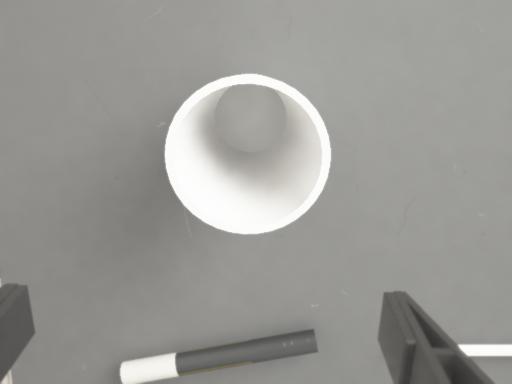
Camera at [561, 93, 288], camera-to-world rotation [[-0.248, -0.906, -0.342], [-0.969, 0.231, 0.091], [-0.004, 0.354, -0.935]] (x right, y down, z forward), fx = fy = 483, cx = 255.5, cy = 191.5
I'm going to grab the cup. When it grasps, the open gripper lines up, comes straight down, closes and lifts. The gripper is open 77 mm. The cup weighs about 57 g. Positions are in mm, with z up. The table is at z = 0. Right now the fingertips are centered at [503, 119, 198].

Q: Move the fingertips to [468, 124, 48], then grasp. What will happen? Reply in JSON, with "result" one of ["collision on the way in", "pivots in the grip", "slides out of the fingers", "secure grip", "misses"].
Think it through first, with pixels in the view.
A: Open fingertips: [172, 201] and [316, 204]
Their height above the table: 48 mm
Way in: clear.
The fingers overlap it by 41 mm from their tips.
They meet a corner or a slope.
That's too steep for friction to hold.
Answer: {"result": "slides out of the fingers"}
